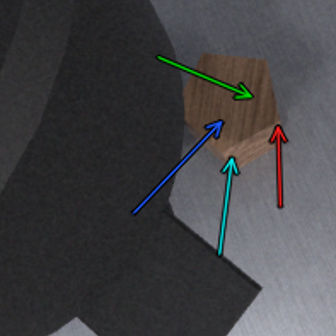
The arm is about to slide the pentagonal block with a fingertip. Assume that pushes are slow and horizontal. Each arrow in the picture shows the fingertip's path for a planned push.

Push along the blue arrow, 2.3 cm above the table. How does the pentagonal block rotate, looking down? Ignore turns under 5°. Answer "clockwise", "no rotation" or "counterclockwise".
no rotation
